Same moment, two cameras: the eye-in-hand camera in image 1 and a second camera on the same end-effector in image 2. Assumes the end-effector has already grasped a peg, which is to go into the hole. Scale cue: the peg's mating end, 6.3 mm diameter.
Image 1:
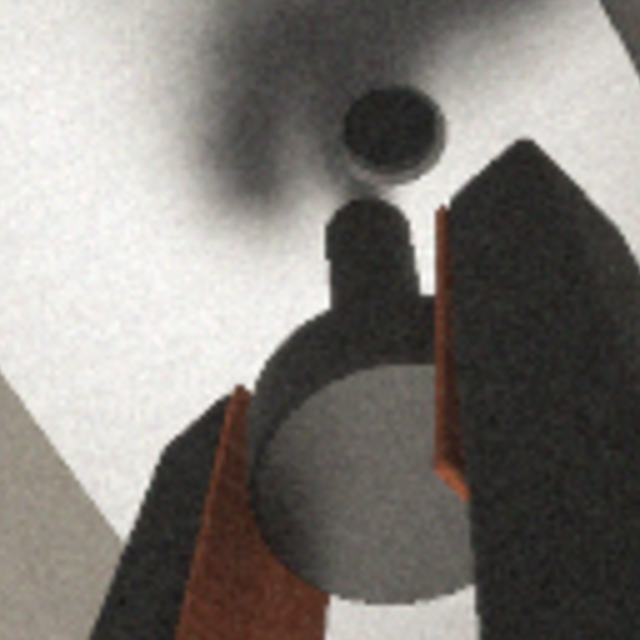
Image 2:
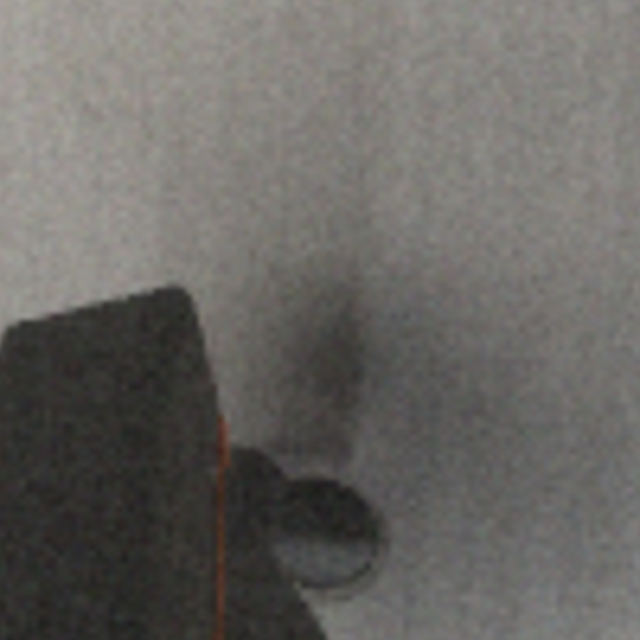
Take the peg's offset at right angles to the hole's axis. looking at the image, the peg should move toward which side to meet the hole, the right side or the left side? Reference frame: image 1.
the right side
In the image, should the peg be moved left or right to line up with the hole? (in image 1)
Right
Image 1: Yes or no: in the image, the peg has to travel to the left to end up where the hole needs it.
No
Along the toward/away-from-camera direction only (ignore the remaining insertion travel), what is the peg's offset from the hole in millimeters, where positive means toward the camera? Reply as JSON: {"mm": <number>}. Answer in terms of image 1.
{"mm": -5.3}
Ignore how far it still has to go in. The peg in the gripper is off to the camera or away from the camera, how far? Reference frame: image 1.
Away from the camera, 5.3 mm.
